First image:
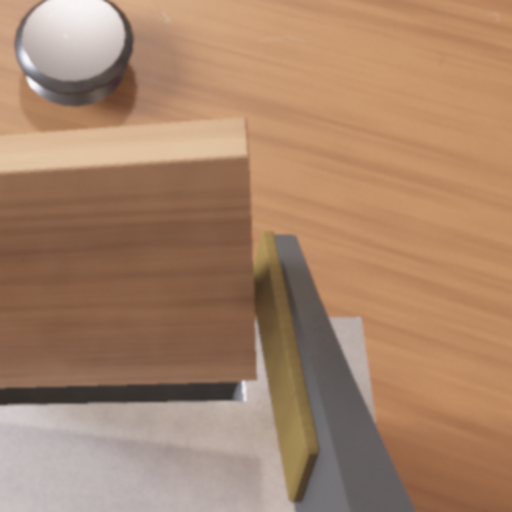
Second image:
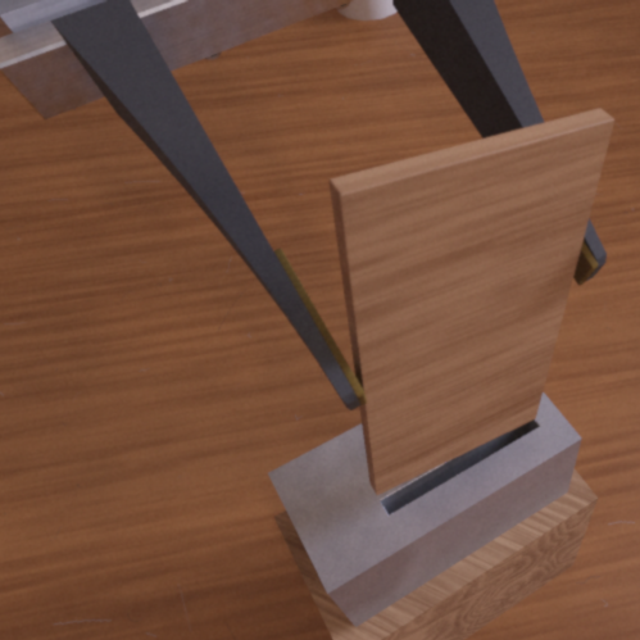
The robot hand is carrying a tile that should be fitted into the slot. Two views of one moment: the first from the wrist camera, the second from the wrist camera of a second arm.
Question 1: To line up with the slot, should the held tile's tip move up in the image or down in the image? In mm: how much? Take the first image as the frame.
down, 0.5 mm
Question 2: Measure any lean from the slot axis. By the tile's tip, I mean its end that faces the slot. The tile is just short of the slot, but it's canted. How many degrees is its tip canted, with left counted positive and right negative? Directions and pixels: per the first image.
-7°
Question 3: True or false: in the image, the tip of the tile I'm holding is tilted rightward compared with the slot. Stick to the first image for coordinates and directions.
True
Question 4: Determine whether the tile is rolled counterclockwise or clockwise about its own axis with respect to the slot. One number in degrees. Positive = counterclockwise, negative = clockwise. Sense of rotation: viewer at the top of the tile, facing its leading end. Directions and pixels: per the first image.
-1
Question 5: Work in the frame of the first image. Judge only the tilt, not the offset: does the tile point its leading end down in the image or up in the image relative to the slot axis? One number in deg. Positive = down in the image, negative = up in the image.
-1
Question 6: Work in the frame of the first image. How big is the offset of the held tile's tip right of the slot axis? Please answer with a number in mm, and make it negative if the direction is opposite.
+1.7
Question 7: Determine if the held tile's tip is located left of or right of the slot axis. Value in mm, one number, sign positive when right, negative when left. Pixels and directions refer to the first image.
+1.7
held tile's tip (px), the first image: (112, 373)
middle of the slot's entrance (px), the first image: (105, 389)
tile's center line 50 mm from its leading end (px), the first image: (61, 288)
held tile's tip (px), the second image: (457, 449)
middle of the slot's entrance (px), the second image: (462, 461)
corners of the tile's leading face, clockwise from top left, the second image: (369, 483), (527, 408), (535, 418), (376, 496)
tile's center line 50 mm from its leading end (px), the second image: (468, 327)
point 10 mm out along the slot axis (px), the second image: (461, 446)
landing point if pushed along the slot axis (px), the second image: (458, 466)
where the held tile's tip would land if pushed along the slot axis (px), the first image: (114, 387)
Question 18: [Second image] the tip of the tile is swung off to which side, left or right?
left
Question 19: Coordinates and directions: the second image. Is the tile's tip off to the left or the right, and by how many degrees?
The left, 6°
